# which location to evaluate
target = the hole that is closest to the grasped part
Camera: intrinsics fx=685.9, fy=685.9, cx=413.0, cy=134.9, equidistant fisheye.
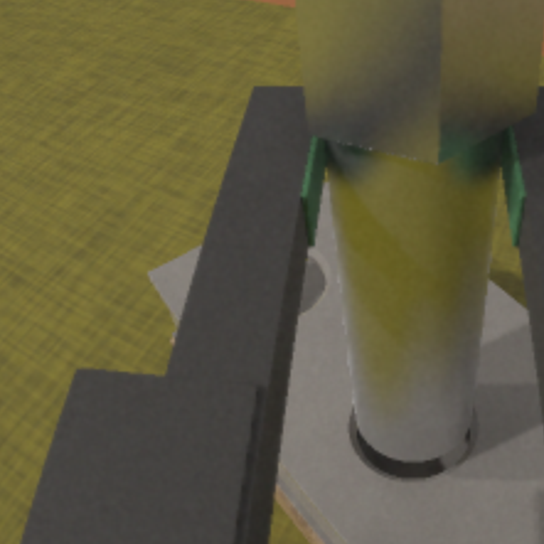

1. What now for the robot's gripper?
Shift the grasped part 1.1 mm away from the camera. Then slide it straight in.

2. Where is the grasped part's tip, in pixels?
(413, 411)

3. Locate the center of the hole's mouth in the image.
(413, 425)

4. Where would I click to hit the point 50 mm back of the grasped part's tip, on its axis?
(413, 286)

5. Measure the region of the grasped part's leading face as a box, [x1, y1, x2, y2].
[355, 364, 471, 461]

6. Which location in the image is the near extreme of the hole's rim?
(413, 476)

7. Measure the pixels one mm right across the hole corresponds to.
3.7

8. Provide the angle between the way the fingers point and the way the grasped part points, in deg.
91°

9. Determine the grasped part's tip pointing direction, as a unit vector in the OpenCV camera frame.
[0.00, 0.81, 0.59]

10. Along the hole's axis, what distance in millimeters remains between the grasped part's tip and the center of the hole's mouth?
9.8 mm

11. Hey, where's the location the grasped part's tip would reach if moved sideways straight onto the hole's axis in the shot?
(413, 407)

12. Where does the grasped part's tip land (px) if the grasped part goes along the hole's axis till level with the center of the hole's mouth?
(413, 428)
